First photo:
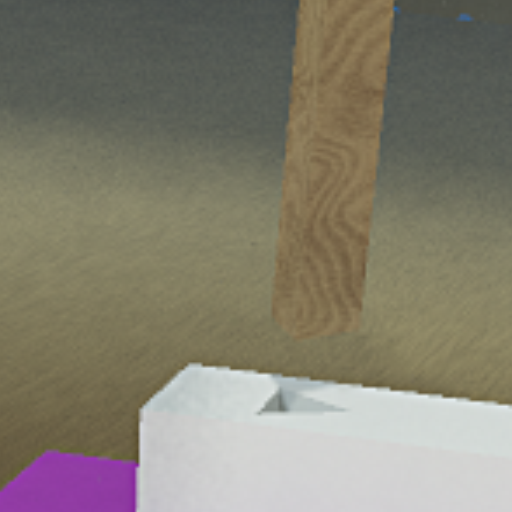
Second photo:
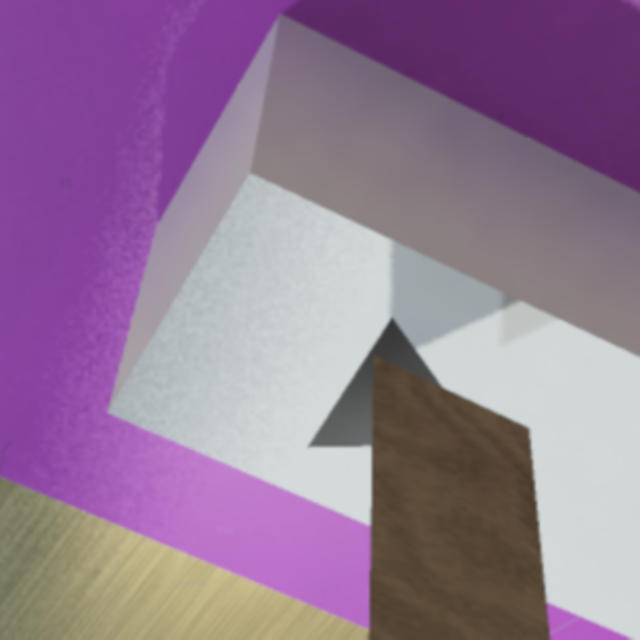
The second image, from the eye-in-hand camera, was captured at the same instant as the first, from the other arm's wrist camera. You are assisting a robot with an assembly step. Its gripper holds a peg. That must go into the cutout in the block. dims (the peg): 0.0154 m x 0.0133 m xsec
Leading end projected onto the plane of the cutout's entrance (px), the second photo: [427, 352]
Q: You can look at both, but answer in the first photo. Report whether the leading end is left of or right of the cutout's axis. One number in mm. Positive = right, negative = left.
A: 1.2
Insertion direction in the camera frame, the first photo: [-0.10, 0.94, 0.33]
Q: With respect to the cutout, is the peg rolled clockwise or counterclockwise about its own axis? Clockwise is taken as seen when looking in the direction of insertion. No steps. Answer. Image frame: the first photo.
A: Counterclockwise
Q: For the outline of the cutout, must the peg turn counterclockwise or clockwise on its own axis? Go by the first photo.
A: Clockwise
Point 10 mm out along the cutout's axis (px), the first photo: [300, 346]
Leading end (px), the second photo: [425, 428]
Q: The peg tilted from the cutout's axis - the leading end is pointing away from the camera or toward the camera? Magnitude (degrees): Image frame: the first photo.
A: 0 degrees
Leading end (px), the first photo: [308, 328]
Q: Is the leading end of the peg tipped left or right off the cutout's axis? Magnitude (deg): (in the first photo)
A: 2 degrees left
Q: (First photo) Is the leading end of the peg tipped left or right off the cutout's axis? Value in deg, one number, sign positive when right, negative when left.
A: -2
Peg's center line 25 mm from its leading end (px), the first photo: [322, 180]
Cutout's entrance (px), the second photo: [394, 403]
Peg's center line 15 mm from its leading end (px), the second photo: [428, 547]
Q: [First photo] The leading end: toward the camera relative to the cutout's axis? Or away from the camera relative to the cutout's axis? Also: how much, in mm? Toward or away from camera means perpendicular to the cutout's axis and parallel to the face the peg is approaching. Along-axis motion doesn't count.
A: 6.3 mm away
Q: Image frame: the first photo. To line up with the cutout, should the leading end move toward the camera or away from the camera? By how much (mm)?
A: 6.3 mm toward
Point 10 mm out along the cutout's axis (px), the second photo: [391, 472]
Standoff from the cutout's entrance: 11.4 mm
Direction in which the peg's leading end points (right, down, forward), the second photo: [-0.07, -0.45, 0.89]
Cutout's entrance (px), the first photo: [296, 404]
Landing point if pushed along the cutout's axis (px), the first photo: [304, 394]
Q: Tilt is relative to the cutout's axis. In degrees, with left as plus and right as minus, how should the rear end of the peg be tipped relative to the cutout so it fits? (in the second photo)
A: +2°
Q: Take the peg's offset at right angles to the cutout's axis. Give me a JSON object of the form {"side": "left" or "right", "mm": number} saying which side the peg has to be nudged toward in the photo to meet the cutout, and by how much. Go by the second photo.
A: {"side": "left", "mm": 2.8}
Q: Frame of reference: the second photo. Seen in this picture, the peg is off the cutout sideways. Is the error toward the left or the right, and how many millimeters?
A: Toward the right, 2.8 mm
